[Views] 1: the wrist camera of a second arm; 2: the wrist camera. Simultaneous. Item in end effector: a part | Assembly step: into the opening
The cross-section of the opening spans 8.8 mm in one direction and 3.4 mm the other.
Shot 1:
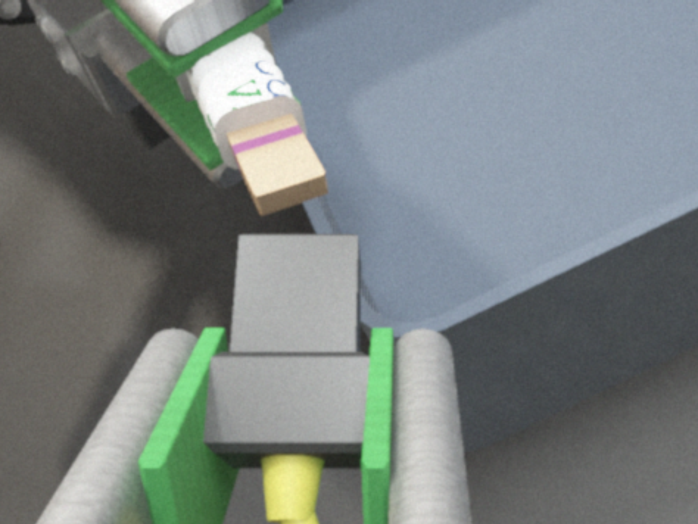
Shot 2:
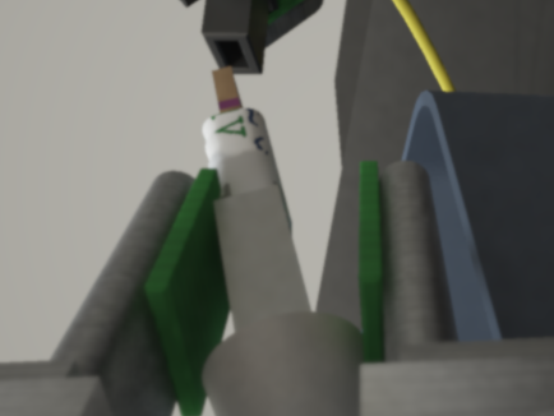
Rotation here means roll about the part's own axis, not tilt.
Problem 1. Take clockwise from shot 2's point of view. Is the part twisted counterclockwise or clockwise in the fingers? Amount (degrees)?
Counterclockwise, 2 deg
